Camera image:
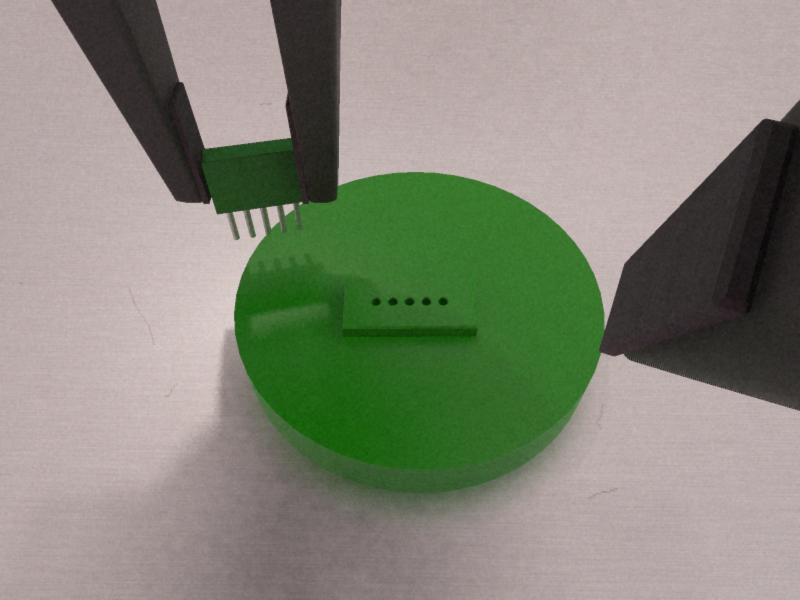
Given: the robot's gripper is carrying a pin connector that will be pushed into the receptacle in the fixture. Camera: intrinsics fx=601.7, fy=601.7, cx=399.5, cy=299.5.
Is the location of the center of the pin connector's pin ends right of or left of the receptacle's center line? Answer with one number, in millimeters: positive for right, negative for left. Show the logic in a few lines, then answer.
Lower end at x=268, y=233, receptacle at x=409, y=301
Gap along the axis ≈ 2.5 mm
Pushed straight in, it lands at x=270, y=240
Its miss has a component of 129.8 px left
Scale that way ≈ 4.64 px/mm
Offset = 129.8 / 4.64 = 28.0 mm
=> -28.0
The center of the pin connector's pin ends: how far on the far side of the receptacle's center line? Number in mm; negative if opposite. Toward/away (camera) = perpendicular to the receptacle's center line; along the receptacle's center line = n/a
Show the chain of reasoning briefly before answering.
Lower end at x=268, y=233, receptacle at x=409, y=301
Gap along the axis ≈ 2.5 mm
Pushed straight in, it lands at x=270, y=240
Its miss has a component of 76.3 px farther from the camera
Scale that way ≈ 3.52 px/mm
Offset = 76.3 / 3.52 = 21.7 mm
=> 21.7
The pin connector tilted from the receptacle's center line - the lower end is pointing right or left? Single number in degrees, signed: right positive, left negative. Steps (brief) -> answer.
Lower end at x=268, y=233
20 mm back along its center line: x=252, y=160
If it were straight, that would be at x=251, y=162
The difference has a component of 1.1 px right
At about 5.2 px/mm, that's 1.1 / 5.2 = 0.2 mm
Its back end leans asin(0.2 / 20) = 1° that way, so its lower end points left
=> -1
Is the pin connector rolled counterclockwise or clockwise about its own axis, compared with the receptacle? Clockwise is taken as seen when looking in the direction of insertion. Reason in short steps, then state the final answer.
Across its lower end, its midline runs from x=233, y=238 to x=303, y=228
Matched to the receptacle, that would run from x=234, y=233 to x=303, y=233
So it's rolled about 12° counterclockwise
=> Counterclockwise
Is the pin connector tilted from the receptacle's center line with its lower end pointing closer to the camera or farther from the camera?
Closer
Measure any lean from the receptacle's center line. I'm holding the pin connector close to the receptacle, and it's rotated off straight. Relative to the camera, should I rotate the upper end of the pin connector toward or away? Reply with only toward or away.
toward
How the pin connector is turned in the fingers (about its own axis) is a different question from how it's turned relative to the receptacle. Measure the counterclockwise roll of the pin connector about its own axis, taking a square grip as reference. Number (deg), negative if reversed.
13
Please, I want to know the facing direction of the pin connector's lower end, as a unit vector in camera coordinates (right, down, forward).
[-0.01, 0.63, 0.78]
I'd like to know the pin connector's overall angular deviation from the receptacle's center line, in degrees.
2
